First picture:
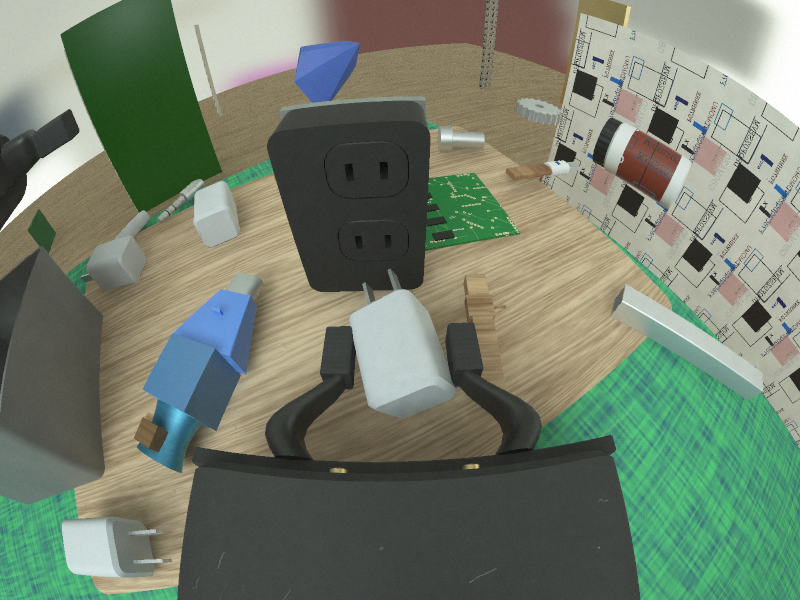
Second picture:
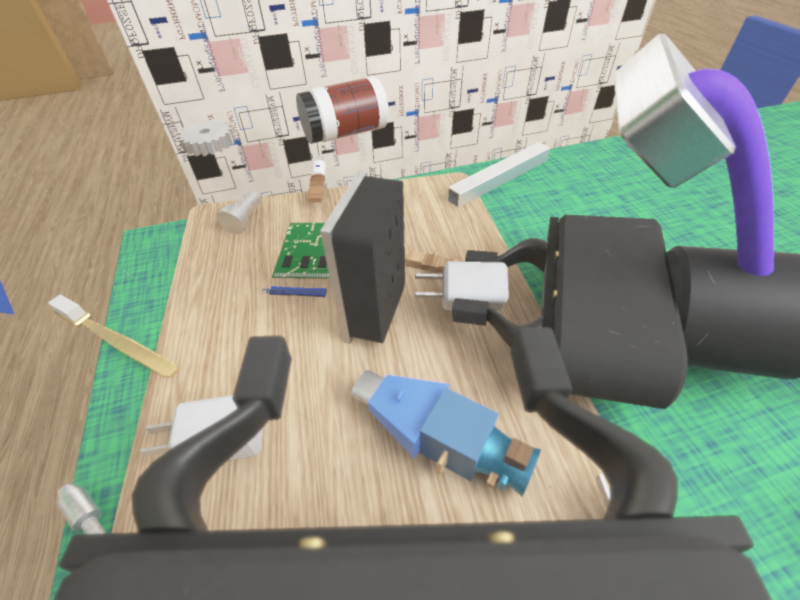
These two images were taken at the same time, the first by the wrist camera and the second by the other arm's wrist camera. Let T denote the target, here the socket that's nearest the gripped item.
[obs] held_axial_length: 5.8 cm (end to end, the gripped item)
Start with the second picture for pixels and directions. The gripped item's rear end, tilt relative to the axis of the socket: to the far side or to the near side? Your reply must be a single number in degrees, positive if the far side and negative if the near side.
+10.1

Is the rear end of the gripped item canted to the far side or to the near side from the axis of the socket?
Far side

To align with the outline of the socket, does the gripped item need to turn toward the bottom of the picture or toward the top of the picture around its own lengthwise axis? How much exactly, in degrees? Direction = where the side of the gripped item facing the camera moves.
25.4° up

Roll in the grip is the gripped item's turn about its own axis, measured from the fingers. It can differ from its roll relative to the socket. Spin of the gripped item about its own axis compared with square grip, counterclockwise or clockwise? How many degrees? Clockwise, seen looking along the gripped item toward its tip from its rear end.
25.3° counterclockwise

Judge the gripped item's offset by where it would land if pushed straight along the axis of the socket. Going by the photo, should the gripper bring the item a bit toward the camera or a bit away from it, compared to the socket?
A bit toward the camera, 9.2 mm.

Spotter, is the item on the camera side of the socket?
No

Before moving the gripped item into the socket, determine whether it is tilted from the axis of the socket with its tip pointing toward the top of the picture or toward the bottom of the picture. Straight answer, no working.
Down

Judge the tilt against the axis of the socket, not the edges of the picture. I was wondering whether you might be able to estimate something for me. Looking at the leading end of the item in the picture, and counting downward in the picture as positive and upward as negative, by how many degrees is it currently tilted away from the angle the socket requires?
+8.9°
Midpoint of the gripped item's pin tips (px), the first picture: (379, 279)
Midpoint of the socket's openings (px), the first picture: (373, 242)
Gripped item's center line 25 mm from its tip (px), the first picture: (393, 326)
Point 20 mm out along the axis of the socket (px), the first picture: (372, 276)
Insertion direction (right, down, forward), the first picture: [-0.02, -0.80, 0.60]
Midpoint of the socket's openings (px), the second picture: (395, 272)
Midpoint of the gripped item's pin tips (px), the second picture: (414, 285)
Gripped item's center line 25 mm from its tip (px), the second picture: (453, 286)
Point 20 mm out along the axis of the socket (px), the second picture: (426, 278)
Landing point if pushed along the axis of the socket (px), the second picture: (396, 282)
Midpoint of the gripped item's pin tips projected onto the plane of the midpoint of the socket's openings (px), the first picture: (379, 258)

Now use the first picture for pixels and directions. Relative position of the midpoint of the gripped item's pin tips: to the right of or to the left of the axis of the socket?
Right

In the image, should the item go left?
Yes
